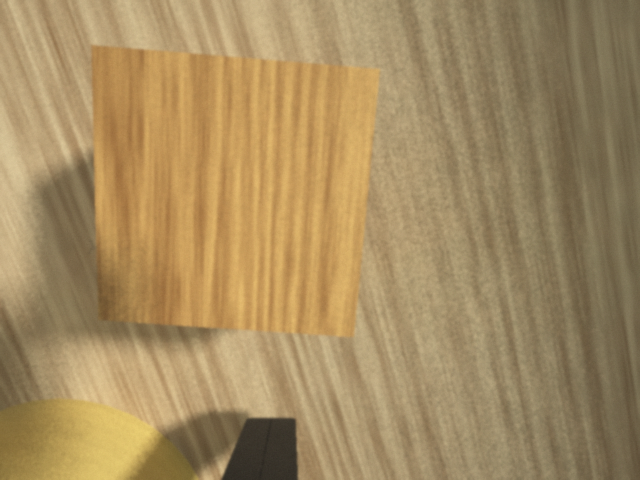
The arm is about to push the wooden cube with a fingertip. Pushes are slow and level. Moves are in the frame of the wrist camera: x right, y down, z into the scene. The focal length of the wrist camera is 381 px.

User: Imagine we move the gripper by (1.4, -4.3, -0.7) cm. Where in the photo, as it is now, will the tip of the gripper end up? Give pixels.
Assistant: (332, 252)

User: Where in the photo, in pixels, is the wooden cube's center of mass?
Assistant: (253, 193)

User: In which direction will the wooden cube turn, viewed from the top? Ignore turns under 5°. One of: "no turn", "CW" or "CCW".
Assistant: CCW
